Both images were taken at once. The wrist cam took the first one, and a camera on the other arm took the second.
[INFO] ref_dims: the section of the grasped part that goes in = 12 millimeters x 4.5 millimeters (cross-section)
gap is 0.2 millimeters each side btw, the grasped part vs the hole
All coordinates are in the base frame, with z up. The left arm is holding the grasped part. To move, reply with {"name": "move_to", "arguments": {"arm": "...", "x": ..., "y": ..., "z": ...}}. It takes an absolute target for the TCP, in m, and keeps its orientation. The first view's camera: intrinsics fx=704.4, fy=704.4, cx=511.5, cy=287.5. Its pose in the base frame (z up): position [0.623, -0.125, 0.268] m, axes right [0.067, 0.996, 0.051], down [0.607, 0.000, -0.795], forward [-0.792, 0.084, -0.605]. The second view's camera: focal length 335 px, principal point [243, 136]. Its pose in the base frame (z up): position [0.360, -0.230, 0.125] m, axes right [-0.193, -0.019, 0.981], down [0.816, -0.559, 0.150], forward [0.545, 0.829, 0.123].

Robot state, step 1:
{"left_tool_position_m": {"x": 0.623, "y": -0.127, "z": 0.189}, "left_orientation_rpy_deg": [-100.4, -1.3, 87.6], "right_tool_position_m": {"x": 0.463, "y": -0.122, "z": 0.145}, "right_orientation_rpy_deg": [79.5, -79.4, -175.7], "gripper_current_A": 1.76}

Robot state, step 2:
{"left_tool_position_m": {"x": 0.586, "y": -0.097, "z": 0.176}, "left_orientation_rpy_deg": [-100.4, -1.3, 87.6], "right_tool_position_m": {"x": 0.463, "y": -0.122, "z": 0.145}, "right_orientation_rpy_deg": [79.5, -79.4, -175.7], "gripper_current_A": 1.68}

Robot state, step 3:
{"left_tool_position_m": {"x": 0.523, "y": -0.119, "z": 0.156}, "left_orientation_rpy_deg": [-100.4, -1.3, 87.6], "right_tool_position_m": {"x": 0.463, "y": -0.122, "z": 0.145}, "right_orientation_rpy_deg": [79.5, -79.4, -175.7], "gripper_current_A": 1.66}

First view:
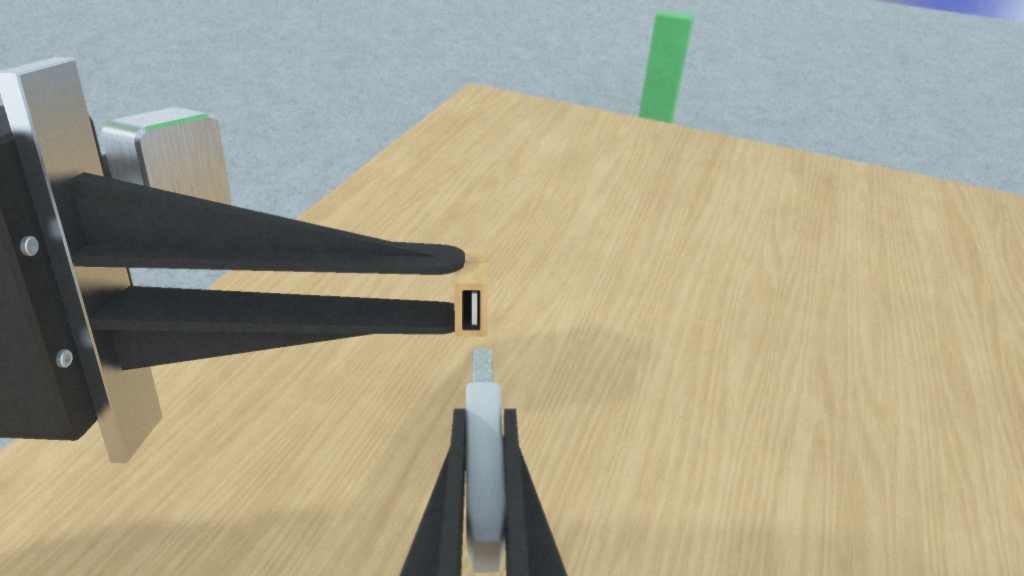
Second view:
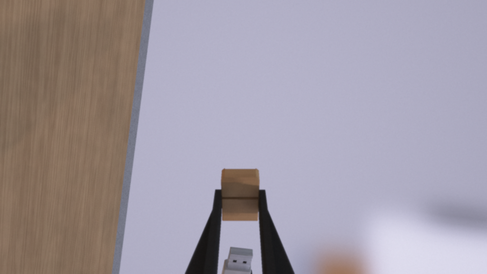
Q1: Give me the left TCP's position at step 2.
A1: {"x": 0.586, "y": -0.097, "z": 0.176}

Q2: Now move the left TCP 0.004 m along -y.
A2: {"name": "move_to", "arguments": {"arm": "left", "x": 0.523, "y": -0.123, "z": 0.156}}
